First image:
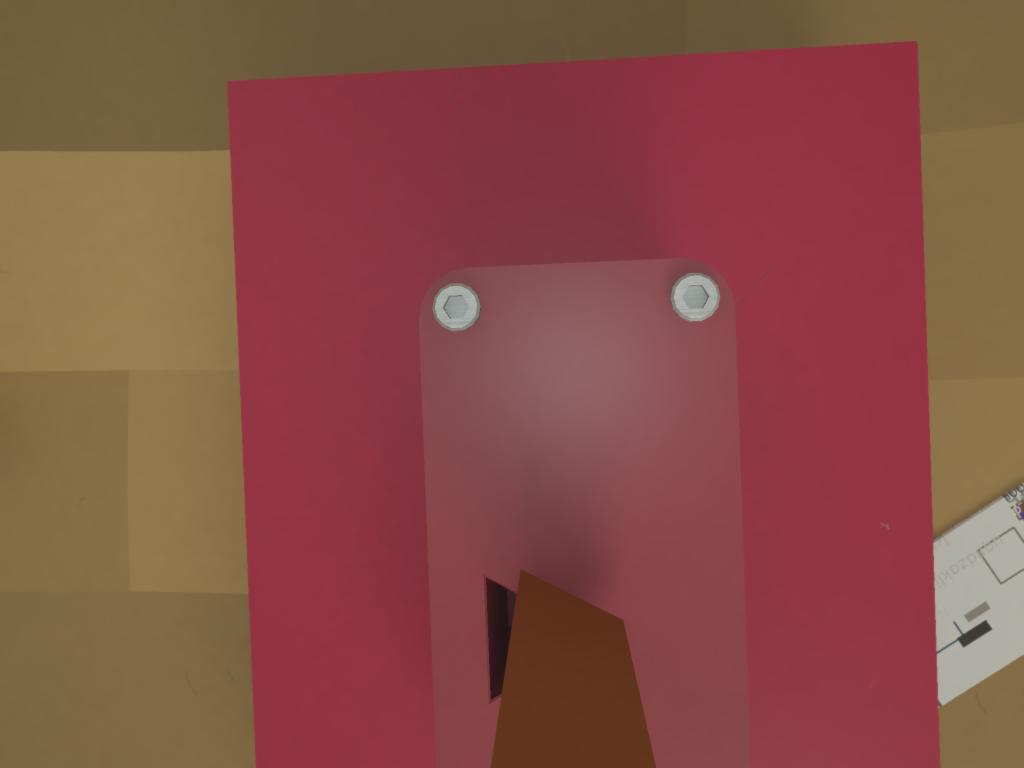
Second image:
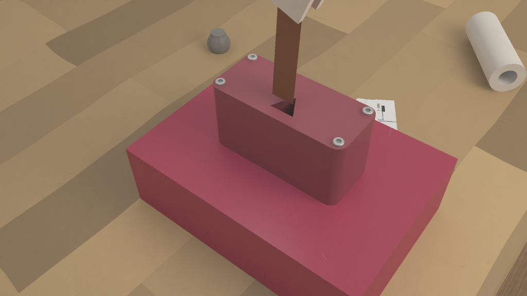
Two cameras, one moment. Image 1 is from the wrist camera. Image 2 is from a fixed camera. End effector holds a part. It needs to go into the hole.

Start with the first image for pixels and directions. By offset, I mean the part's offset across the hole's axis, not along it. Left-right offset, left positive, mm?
-4.2 mm
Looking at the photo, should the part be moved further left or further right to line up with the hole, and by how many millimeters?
Further left, 4.2 mm
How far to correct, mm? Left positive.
4.2 mm
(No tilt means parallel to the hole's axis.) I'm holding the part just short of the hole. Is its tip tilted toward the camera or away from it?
Toward the camera.
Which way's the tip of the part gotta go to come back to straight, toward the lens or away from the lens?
Away
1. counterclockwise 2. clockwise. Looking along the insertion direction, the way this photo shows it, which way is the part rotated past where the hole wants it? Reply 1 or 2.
1
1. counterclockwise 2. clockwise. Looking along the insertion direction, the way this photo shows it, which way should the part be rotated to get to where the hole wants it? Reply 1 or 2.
2
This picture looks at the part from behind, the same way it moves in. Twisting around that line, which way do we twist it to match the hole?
Clockwise.
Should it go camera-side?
No.
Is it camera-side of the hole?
Yes.
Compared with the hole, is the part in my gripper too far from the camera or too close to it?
It's too close to the camera.
